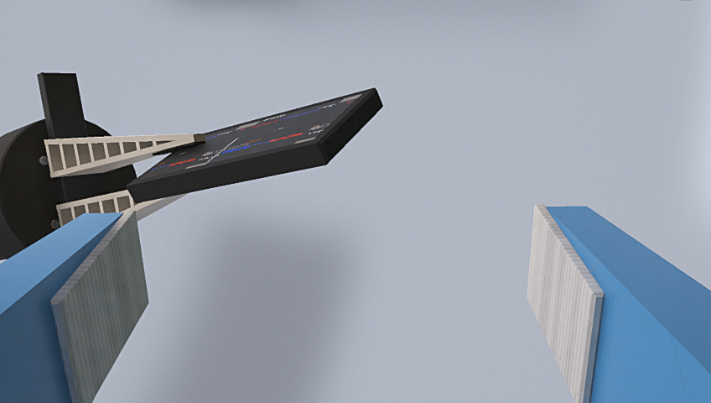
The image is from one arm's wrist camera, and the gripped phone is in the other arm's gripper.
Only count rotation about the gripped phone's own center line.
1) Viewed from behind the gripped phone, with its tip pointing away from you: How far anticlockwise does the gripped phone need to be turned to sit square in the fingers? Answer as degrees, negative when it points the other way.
24
